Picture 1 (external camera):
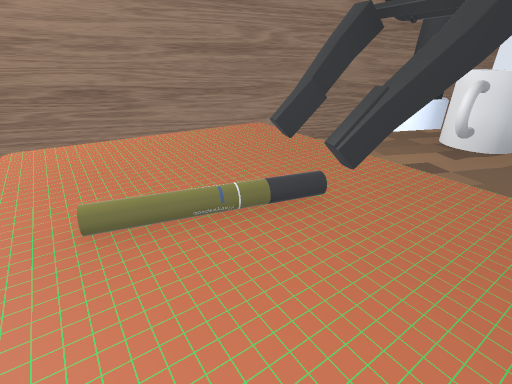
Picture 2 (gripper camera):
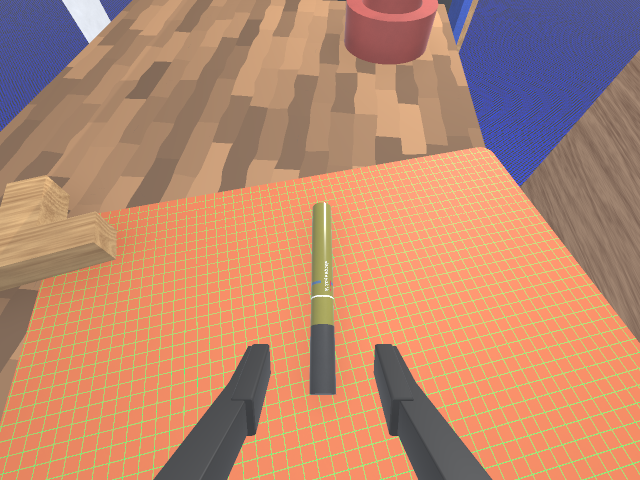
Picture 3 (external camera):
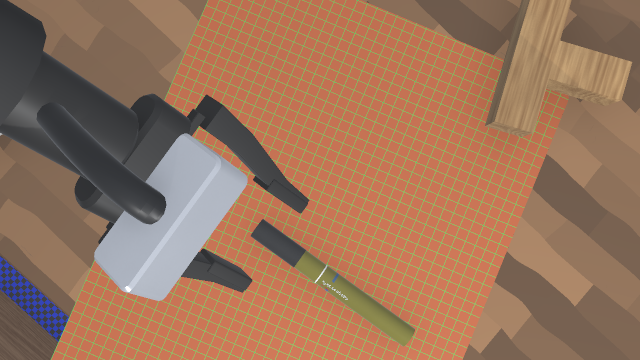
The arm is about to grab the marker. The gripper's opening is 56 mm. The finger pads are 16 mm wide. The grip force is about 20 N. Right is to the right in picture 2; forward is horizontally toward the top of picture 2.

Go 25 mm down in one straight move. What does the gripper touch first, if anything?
Nothing
